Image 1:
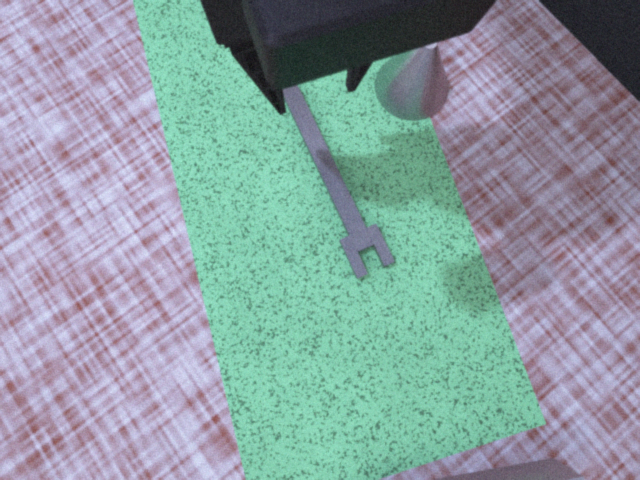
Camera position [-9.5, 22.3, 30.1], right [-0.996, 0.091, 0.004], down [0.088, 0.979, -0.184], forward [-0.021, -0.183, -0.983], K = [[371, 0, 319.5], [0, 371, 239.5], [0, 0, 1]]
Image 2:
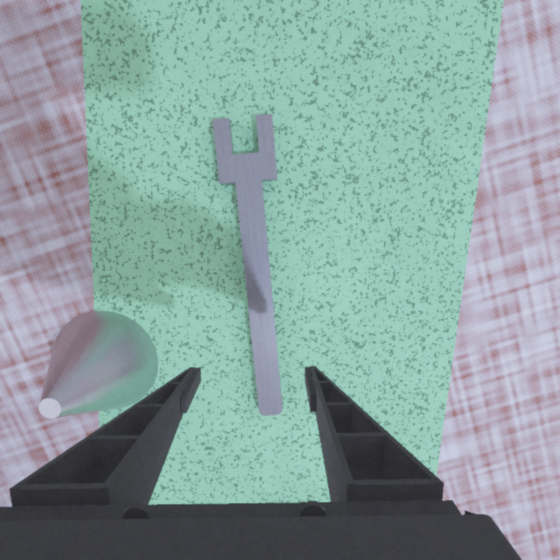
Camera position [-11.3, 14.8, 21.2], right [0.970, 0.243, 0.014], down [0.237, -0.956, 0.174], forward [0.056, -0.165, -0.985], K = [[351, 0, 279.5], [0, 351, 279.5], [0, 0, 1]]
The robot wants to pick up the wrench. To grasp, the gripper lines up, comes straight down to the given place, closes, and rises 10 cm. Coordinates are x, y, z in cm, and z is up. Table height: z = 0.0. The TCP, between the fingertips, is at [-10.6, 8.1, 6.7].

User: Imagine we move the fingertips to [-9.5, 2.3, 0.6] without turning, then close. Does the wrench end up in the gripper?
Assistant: No
